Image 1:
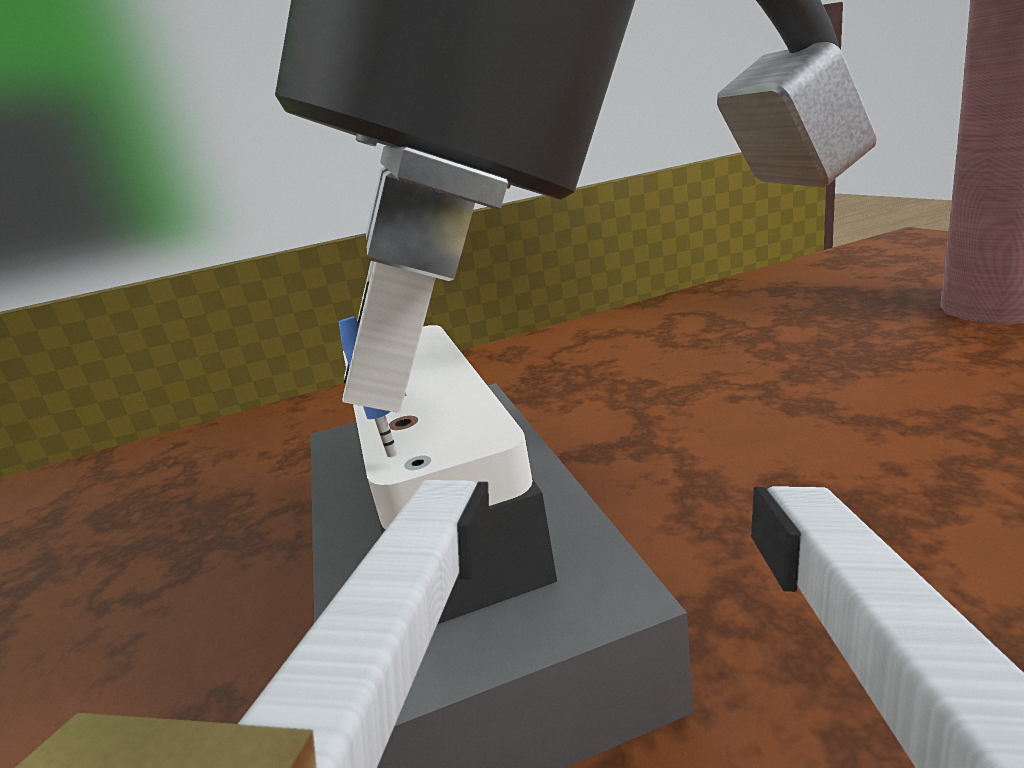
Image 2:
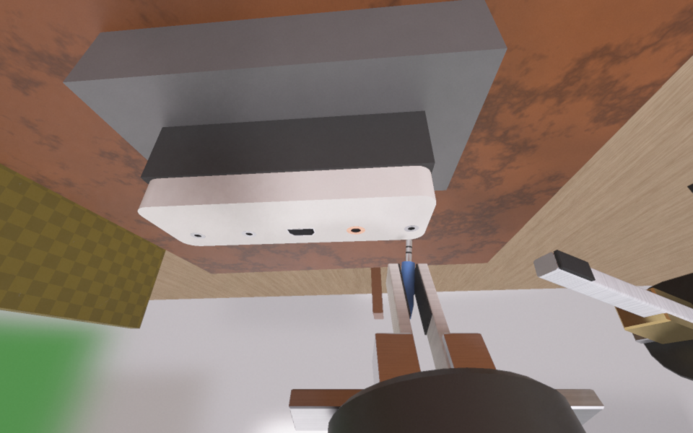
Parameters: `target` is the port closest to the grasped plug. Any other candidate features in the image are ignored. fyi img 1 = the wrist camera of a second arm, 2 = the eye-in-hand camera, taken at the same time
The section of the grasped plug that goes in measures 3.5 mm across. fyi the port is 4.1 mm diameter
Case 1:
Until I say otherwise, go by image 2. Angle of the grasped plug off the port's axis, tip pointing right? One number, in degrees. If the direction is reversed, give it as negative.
8
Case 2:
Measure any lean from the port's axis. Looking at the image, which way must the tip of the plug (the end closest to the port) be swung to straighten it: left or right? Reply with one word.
left
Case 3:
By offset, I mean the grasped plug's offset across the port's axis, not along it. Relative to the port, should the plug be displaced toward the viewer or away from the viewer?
Toward the viewer
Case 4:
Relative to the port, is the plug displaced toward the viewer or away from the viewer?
Away from the viewer
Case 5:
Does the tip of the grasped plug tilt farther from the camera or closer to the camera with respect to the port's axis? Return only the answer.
closer
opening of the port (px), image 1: (417, 462)
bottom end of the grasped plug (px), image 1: (393, 456)
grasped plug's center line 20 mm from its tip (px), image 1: (372, 395)
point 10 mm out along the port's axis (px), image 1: (410, 434)
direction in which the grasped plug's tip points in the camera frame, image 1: [0.25, 0.93, 0.28]
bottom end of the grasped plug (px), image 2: (409, 239)
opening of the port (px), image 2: (411, 228)
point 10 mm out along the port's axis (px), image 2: (413, 244)
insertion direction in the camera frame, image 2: [0.00, -0.88, 0.48]
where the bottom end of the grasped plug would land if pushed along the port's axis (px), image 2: (408, 233)
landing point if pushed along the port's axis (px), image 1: (396, 467)
